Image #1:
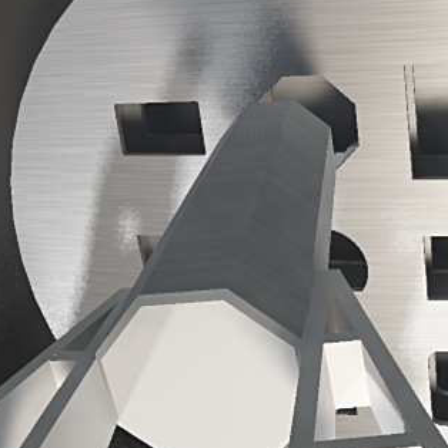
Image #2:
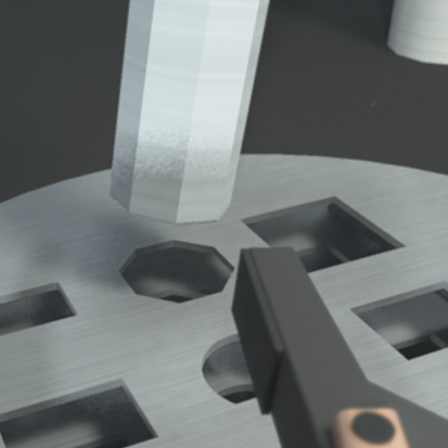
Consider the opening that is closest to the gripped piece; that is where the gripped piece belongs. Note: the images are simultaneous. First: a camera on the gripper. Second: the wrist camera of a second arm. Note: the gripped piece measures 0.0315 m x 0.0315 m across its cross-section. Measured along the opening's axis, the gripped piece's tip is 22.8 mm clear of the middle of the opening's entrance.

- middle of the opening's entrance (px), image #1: x=306, y=126
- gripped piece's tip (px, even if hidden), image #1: x=278, y=154
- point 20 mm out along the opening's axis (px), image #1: x=289, y=149
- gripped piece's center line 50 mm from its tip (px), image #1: x=256, y=219
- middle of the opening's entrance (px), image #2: x=176, y=269
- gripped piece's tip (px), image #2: x=169, y=204
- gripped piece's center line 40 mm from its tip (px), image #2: x=191, y=56
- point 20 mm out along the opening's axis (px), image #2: x=176, y=210
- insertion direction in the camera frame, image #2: [0.06, 0.80, 0.60]
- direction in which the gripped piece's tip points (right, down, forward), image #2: [-0.09, 0.87, 0.49]
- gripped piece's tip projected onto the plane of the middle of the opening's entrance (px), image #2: x=169, y=272
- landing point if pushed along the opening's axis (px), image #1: x=298, y=127
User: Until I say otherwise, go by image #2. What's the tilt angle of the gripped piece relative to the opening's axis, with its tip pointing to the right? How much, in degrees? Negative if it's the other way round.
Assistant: -8
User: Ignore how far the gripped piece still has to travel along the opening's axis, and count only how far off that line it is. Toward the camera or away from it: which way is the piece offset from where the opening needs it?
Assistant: Toward
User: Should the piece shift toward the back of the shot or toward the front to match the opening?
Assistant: Toward the back
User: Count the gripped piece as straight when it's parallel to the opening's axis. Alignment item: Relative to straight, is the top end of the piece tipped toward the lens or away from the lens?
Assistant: The top end is tipped 8° away from the lens.
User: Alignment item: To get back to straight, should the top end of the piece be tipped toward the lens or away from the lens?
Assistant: The top end should be tipped 8° toward the lens.
